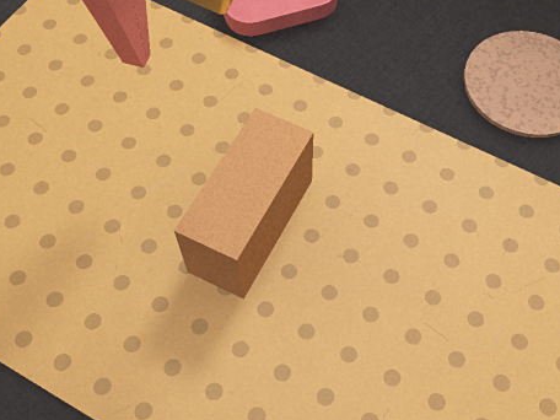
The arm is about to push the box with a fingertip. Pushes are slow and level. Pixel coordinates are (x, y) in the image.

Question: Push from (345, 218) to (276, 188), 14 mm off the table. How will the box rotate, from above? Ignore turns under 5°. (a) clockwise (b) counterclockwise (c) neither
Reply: b
